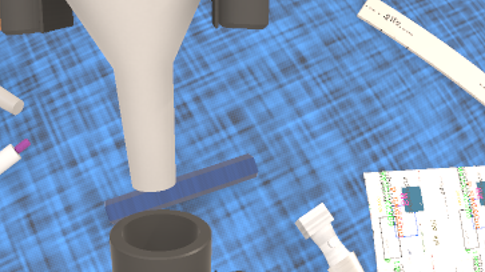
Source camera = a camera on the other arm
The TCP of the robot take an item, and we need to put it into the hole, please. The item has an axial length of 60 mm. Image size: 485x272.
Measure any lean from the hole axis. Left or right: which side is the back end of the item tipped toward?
Left
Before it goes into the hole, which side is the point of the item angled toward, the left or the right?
It's angled toward the right.
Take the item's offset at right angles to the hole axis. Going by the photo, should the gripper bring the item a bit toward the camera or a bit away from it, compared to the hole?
A bit toward the camera, 3.5 mm.
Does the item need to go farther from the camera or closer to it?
Closer to the camera, by 3.5 mm.
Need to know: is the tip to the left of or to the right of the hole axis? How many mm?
1.3 mm left
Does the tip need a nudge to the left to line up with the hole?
No
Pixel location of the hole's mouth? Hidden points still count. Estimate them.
(160, 231)
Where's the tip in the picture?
(153, 183)
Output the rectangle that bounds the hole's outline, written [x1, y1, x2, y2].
[121, 213, 199, 251]
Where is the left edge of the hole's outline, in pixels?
(121, 232)
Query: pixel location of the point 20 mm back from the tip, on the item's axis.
(146, 103)
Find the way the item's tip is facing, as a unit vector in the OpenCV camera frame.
[0.09, 0.90, 0.42]
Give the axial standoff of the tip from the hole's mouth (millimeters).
11.6
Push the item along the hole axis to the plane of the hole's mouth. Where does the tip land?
(155, 224)
